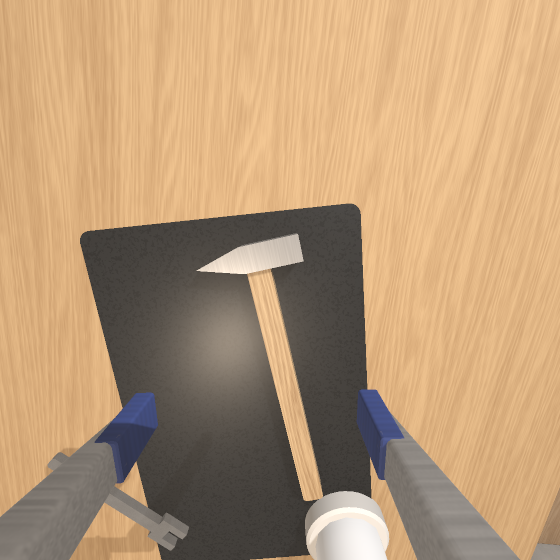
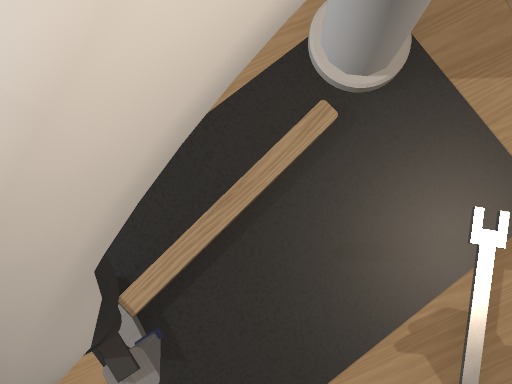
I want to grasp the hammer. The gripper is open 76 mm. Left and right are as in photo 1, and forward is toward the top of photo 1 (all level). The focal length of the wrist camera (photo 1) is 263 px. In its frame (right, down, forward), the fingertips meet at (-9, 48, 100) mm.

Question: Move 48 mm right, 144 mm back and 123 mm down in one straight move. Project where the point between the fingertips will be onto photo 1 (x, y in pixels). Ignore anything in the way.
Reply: (321, 452)

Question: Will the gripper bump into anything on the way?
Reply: No

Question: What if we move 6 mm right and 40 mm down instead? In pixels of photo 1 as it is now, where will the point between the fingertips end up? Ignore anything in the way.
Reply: (274, 356)

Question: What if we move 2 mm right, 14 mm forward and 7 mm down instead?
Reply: (263, 363)

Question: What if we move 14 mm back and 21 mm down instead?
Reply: (261, 403)

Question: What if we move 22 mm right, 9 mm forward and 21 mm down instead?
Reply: (309, 359)
